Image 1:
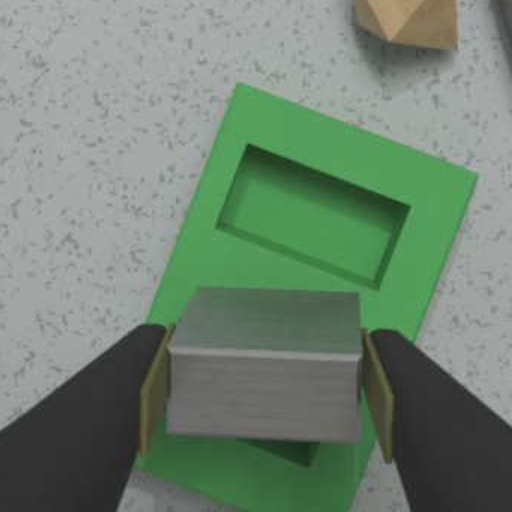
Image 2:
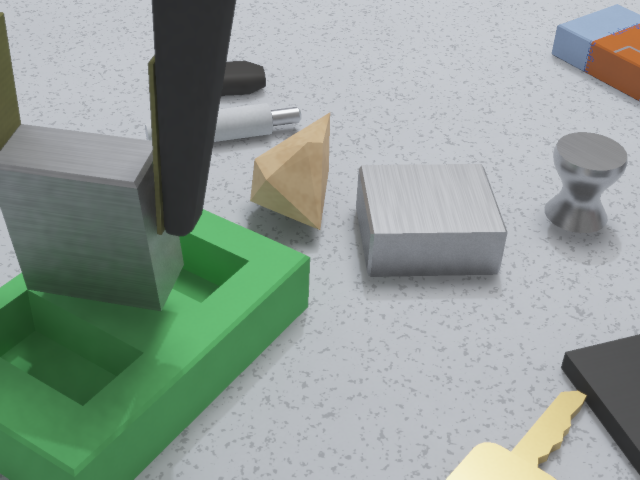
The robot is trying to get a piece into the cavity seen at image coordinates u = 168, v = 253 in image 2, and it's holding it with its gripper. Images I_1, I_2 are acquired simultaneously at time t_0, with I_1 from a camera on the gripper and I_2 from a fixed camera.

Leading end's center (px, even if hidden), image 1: (277, 324)
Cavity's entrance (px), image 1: (312, 217)
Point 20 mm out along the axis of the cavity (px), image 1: (313, 230)
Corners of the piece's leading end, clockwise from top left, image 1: (202, 289), (354, 295), (353, 360), (201, 353)
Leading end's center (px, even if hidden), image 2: (107, 279)
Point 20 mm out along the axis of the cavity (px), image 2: (163, 190)
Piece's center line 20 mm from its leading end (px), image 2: (91, 216)
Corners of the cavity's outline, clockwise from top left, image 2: (87, 246), (138, 209), (249, 260), (201, 303)
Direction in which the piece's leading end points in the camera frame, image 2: [0.02, 0.73, 0.68]
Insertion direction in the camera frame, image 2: [-0.04, 0.78, 0.62]
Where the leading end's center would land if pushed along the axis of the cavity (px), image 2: (110, 302)
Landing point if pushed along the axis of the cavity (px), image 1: (278, 316)

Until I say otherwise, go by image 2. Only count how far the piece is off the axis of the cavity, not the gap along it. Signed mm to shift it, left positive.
-15 mm

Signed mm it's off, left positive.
15 mm

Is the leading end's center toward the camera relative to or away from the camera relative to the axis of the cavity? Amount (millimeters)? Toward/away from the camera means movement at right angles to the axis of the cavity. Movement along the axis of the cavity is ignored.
Toward, 16 mm

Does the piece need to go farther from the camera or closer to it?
Farther from the camera, by 16 mm.

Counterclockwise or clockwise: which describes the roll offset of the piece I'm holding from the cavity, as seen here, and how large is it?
Counterclockwise, 20°.

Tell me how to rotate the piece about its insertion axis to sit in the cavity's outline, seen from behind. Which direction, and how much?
Clockwise, 20 degrees

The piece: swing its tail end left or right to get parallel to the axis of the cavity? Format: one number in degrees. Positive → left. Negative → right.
-4

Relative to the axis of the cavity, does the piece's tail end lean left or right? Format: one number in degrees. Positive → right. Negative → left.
-4

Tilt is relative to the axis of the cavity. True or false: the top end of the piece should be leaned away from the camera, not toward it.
True

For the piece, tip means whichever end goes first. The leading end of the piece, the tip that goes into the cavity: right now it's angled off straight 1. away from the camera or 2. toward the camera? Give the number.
1

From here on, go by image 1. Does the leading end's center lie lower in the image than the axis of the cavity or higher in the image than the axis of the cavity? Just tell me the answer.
Lower

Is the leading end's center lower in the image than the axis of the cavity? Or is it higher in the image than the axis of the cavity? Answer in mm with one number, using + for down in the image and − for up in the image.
21

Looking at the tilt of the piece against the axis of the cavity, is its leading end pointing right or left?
Right

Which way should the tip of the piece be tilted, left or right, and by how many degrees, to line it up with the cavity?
Left, 3 degrees
